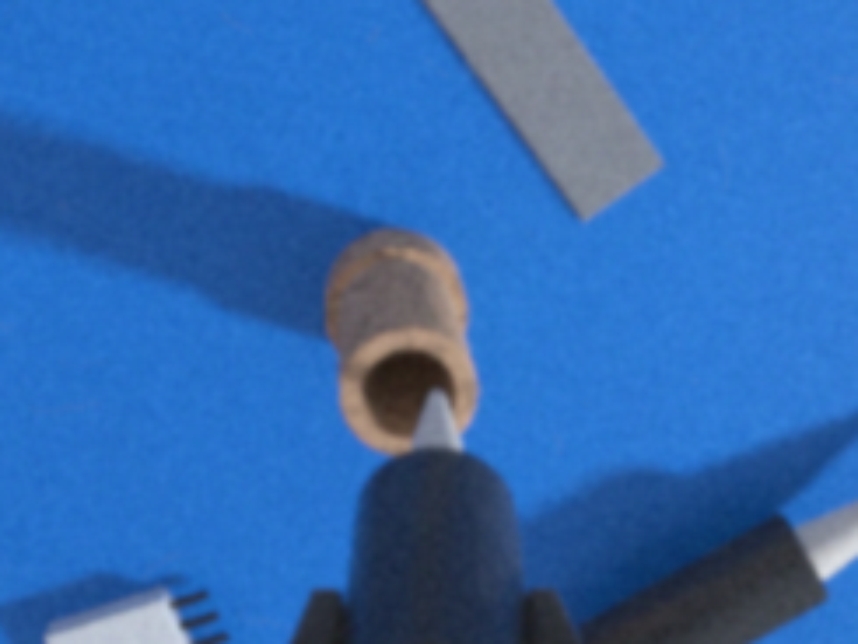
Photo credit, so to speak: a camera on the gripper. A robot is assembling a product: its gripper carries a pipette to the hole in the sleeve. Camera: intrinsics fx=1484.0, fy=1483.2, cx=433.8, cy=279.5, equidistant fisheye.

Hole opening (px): (408, 394)
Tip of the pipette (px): (436, 398)
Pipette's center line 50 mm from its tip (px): (435, 563)
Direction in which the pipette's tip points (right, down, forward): [0.01, -0.32, 0.95]
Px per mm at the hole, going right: 6.7
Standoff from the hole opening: 1 mm
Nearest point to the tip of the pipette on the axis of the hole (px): (409, 397)
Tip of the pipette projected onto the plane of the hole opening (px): (436, 394)

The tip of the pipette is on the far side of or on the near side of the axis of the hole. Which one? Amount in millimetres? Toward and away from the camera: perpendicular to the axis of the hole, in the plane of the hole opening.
Far side, 1 mm

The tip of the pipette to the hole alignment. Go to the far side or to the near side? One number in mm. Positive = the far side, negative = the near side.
-1

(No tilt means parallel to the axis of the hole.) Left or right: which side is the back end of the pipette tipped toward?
Left

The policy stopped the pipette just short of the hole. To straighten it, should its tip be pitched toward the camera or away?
Its tip should be pitched away from the camera.

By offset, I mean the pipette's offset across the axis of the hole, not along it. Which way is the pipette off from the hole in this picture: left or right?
right

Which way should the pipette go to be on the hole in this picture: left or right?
left
